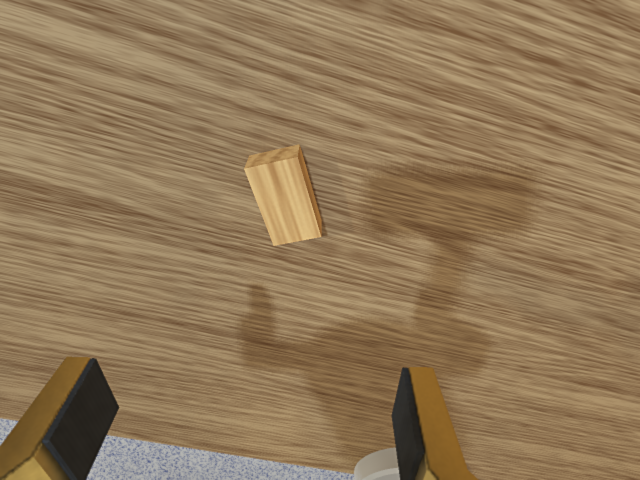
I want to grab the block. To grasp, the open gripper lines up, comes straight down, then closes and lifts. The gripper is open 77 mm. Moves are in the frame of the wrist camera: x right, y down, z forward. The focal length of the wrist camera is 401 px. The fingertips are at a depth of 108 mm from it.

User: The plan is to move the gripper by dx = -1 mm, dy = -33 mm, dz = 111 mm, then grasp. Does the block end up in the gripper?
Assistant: No

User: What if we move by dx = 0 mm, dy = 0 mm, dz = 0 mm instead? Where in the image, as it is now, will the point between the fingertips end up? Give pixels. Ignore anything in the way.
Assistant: (252, 387)

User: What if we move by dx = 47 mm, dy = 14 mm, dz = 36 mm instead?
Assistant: (401, 390)
